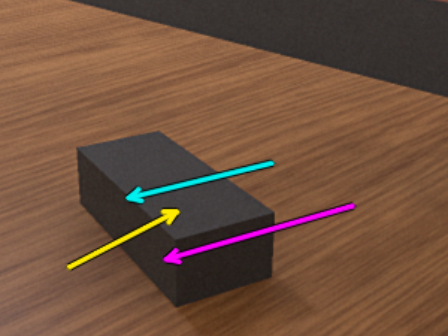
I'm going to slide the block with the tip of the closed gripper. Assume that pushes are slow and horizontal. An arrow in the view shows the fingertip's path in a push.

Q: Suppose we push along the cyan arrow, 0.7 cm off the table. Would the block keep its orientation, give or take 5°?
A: No
